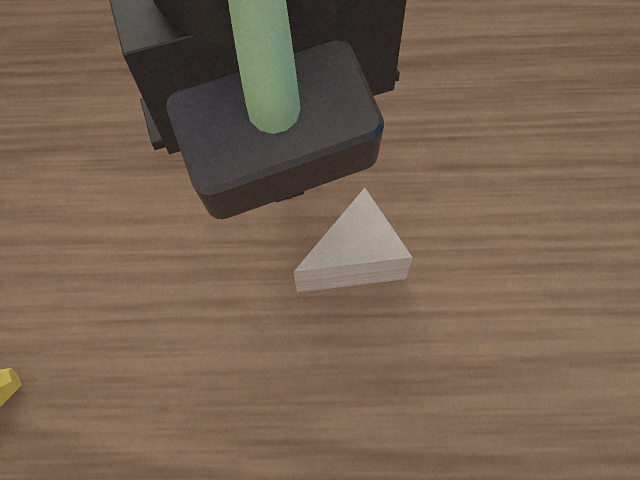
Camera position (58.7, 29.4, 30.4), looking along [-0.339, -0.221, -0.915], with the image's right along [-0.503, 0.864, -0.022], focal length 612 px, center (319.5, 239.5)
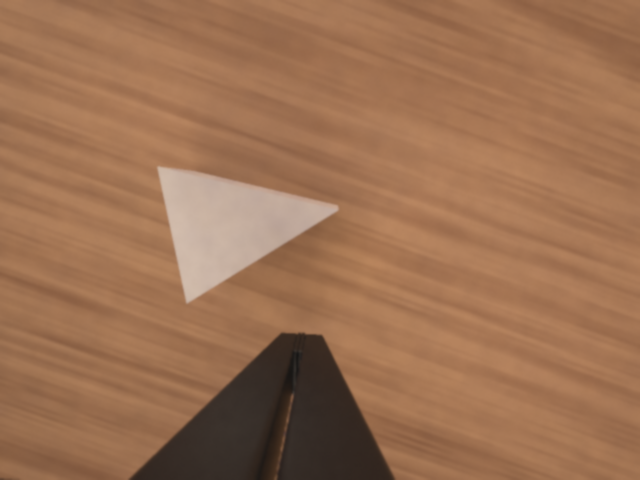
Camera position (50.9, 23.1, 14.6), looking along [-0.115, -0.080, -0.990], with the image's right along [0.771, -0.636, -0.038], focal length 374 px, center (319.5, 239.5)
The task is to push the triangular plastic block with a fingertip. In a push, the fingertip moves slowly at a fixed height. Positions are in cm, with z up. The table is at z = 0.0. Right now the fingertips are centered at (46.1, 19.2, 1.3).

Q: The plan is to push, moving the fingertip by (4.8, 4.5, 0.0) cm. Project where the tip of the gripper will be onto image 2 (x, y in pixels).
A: (325, 177)

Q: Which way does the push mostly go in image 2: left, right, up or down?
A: up

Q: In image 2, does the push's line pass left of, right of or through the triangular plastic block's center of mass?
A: Right of it

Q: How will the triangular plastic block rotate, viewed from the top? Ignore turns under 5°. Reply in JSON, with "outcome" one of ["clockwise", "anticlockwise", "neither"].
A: {"outcome": "anticlockwise"}
